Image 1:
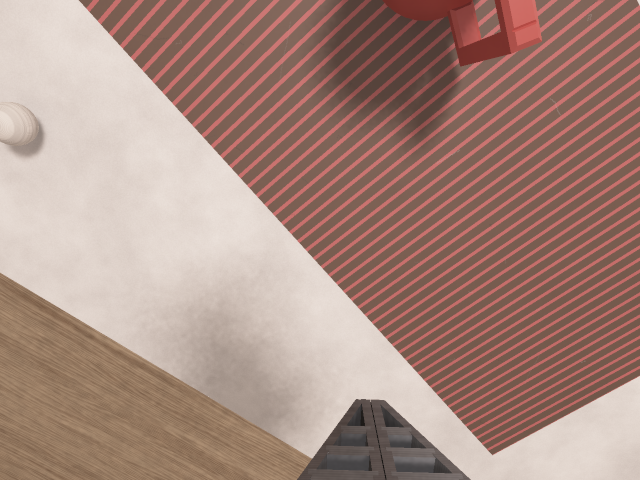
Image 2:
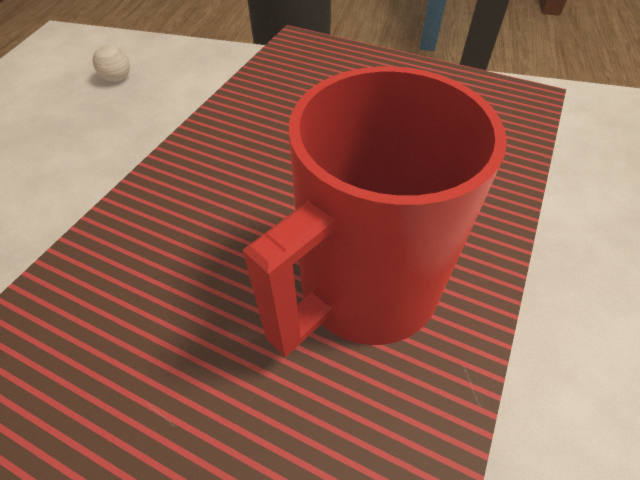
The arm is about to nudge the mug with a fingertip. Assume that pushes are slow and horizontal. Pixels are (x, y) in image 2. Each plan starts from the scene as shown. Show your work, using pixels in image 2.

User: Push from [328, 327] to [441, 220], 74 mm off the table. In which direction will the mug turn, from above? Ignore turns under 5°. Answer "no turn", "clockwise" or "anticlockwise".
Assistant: Center of mass: [368, 236]
Looking along the push, its line passes 27 mm right of the center of mass.
Pushing on the right turns it counterclockwise.
Answer: anticlockwise

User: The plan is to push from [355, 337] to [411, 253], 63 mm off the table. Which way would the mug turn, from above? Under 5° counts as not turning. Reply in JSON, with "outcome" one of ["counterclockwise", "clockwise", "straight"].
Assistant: Center of mass: [368, 236]
Looking along the push, its line passes 23 mm right of the center of mass.
Pushing on the right turns it counterclockwise.
Answer: {"outcome": "counterclockwise"}
